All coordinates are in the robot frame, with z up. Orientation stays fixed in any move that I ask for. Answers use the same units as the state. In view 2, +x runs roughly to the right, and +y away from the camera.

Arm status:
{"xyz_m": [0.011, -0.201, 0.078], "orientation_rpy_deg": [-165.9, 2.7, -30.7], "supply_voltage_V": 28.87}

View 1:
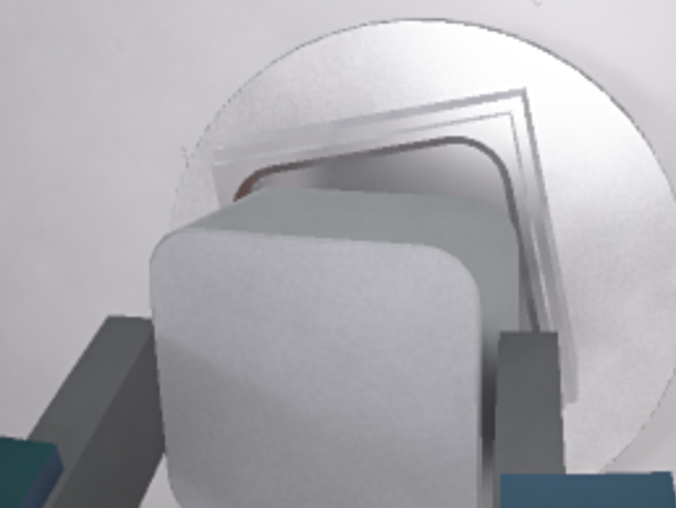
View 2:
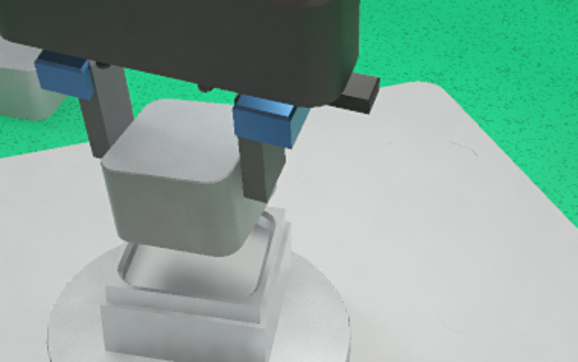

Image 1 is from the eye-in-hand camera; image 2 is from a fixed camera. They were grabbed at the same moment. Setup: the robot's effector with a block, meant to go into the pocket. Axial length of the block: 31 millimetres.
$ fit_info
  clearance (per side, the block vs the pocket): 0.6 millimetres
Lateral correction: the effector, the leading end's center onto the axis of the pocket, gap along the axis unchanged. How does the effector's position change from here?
[0.000, 0.002, 0.000]
